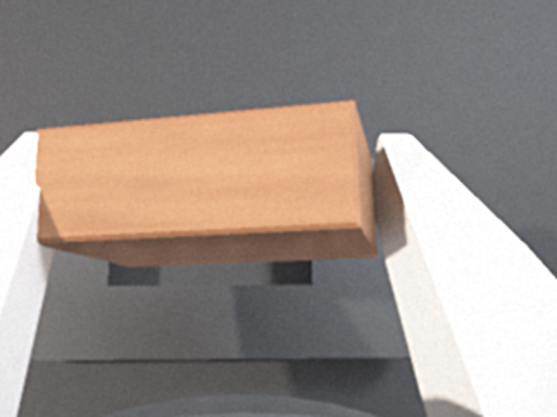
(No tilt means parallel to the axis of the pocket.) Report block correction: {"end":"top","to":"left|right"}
{"end":"top","to":"right"}

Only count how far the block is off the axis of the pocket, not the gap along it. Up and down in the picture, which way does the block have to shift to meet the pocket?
Down

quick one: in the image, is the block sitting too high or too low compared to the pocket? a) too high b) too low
a

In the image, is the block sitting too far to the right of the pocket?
Yes
